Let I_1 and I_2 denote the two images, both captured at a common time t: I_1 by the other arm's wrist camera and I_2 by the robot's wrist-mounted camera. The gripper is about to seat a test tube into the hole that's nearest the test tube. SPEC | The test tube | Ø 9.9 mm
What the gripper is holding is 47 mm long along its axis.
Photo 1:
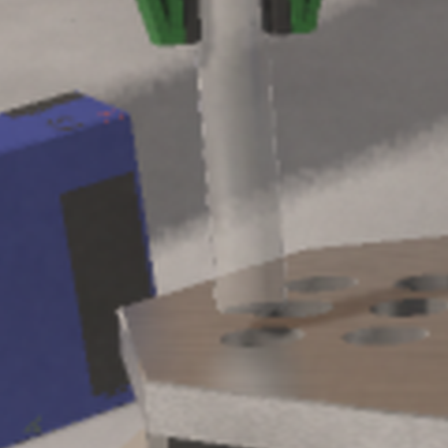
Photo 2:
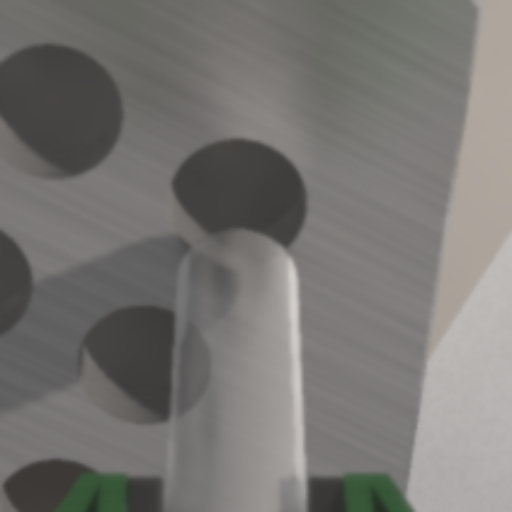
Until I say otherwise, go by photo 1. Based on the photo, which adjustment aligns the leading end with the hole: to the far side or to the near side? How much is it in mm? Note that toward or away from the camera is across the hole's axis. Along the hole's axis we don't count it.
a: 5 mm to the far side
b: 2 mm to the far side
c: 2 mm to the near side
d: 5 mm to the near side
d

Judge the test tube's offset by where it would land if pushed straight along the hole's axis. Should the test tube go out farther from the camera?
No

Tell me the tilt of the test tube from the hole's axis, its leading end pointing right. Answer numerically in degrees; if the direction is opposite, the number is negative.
0

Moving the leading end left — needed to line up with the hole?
no

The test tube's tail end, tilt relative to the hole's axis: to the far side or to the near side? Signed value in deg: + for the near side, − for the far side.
-3

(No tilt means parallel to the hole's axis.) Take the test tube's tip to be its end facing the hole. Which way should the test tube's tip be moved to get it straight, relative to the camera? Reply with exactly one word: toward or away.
away
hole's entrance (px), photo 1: (262, 336)
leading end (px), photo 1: (252, 308)
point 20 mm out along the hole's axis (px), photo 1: (252, 191)
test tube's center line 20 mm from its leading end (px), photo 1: (241, 164)
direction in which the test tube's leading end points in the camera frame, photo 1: [0.09, 0.98, 0.20]
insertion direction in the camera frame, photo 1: [0.08, 0.97, 0.25]
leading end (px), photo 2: (237, 277)
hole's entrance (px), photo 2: (237, 204)
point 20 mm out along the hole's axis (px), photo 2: (238, 310)
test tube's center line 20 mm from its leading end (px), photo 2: (236, 403)
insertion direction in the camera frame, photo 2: [0.00, -0.52, 0.86]
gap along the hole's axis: 3 mm
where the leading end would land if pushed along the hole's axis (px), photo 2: (237, 262)
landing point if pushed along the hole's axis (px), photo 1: (253, 329)
